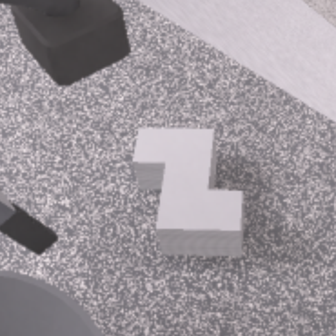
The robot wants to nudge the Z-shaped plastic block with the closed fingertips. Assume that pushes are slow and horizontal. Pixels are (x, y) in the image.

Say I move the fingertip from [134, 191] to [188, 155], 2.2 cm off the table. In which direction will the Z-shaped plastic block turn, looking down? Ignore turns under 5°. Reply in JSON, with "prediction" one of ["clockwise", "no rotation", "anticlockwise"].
{"prediction": "clockwise"}
